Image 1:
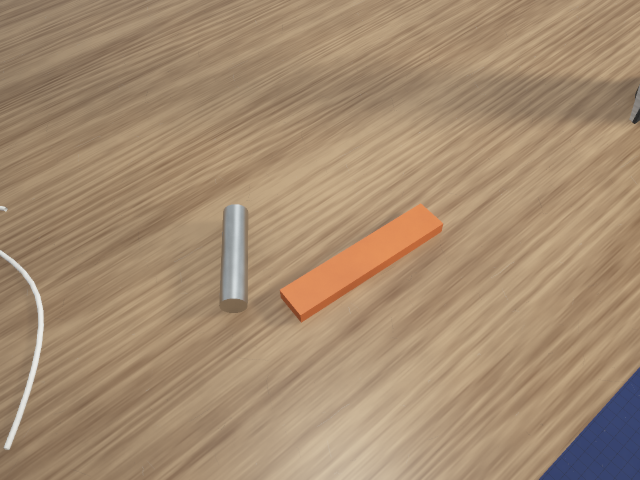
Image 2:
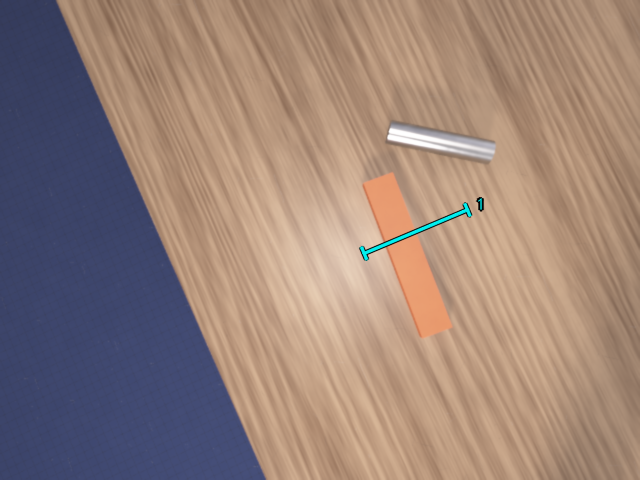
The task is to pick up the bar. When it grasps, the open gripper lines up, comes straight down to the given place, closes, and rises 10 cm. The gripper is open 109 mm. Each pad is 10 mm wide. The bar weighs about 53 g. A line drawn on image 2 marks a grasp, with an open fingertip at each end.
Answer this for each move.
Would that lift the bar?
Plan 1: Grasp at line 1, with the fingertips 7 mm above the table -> Yes.
